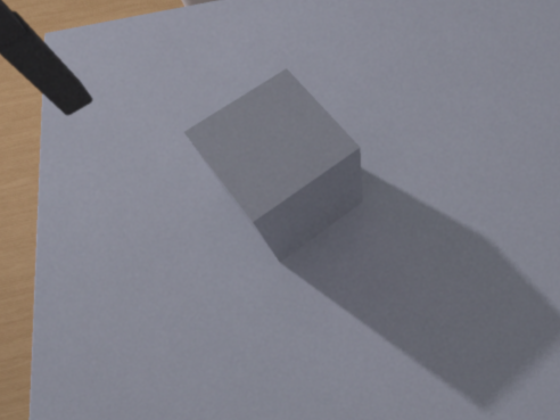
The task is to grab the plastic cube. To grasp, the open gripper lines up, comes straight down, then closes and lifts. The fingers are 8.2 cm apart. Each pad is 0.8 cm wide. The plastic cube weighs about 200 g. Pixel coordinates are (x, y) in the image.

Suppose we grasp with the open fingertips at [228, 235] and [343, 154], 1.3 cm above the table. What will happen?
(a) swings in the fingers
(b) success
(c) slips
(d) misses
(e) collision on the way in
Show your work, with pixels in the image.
Way in: clear.
The fingers overlap it by 4.8 cm from their tips.
Width at the pads: 6.0 cm
Once gripped, the pads press on it head-on.
Weight: about 200 g
Center of mass: [282, 170], 0.4 cm horizontally from the middle of where it's gripped
The pads can hold that.
Answer: b
